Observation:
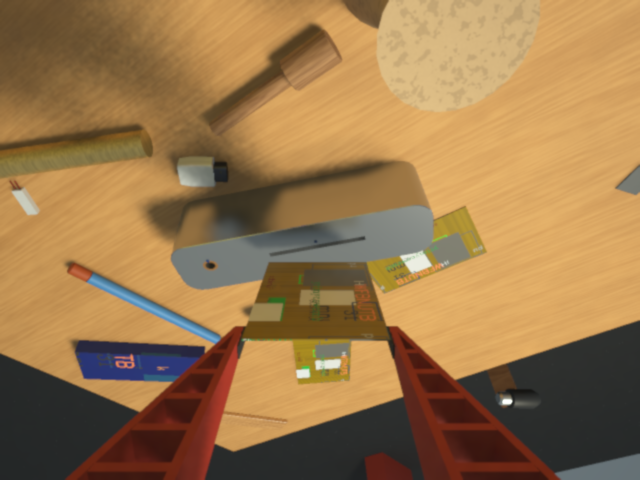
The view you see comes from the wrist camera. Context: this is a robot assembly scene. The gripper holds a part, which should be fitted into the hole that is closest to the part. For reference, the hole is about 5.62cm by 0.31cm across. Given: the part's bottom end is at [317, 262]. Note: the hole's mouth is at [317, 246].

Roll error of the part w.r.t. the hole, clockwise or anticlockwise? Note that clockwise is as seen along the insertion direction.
clockwise
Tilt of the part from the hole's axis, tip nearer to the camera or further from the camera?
further
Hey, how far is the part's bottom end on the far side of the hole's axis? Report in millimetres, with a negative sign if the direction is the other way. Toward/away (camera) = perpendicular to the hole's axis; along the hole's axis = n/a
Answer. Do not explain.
-0.8
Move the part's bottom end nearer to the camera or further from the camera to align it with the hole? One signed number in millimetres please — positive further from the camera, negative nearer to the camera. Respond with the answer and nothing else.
0.8
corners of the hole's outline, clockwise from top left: [269, 253], [364, 236], [365, 239], [270, 256]
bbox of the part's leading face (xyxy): [271, 261, 363, 263]
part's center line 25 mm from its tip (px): [317, 279]
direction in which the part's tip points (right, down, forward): [0.00, -0.28, 0.96]
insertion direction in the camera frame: [-0.07, -0.70, 0.71]
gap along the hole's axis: 13.3 mm
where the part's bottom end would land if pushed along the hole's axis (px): [316, 245]
